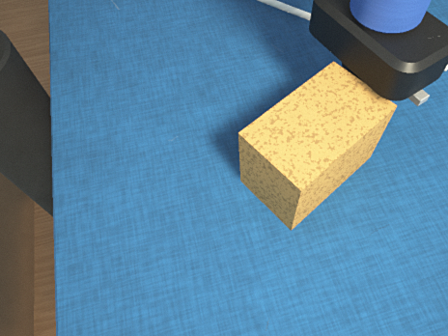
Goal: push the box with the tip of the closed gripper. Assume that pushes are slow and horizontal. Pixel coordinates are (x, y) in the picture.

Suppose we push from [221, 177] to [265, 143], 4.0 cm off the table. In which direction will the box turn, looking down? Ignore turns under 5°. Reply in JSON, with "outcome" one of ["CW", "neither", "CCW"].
{"outcome": "CW"}
